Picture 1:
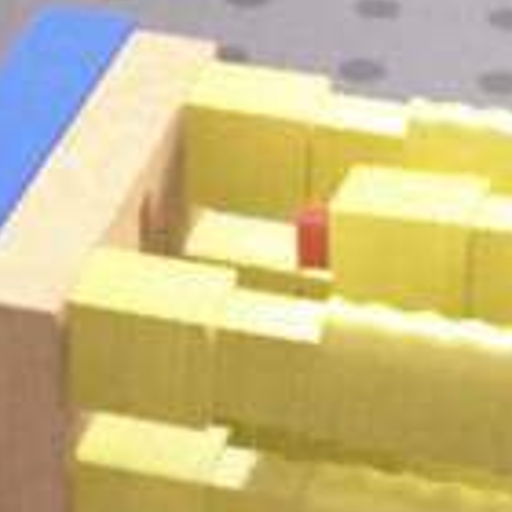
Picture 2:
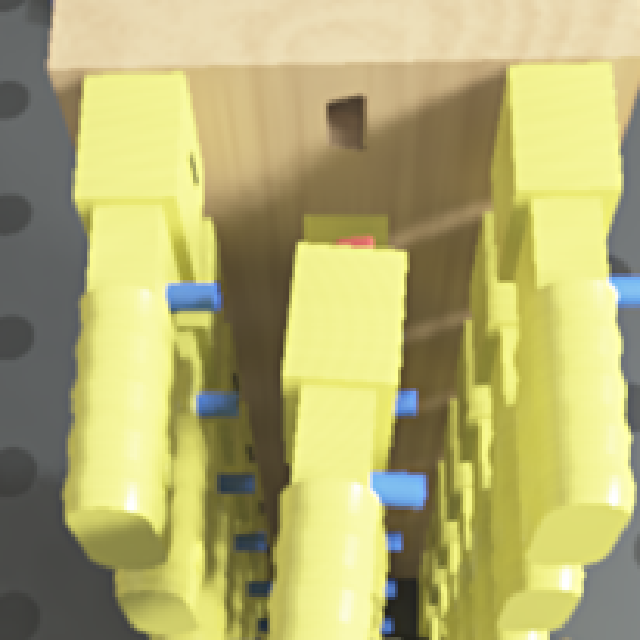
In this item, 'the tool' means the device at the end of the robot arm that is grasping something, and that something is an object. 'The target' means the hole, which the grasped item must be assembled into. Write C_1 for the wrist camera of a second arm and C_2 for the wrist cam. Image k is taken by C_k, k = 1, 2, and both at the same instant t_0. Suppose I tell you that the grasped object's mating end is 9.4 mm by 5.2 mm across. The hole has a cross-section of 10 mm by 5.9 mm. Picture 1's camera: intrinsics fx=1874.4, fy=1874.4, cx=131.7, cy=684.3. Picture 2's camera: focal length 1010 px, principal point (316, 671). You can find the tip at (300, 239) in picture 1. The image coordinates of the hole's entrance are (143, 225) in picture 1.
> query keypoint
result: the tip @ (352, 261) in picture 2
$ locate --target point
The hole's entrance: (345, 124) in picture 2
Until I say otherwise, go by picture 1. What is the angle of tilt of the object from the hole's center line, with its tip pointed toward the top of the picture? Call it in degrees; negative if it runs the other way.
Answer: -3
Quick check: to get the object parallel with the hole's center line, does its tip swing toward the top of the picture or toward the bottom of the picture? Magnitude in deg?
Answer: 3° up
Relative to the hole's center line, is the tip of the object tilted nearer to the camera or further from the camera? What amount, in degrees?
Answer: 7° further
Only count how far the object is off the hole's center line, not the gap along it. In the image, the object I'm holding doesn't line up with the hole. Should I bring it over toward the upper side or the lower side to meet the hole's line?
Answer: lower
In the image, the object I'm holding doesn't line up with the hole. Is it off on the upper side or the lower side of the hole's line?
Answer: upper
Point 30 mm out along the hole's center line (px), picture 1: (336, 256)
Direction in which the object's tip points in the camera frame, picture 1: [-0.92, -0.19, 0.33]
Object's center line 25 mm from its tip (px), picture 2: (338, 414)
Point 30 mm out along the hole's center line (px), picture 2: (345, 304)
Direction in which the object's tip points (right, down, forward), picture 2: [0.08, -0.92, 0.37]
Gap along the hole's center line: 24 mm
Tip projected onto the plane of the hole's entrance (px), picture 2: (352, 117)
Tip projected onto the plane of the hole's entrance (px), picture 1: (145, 214)
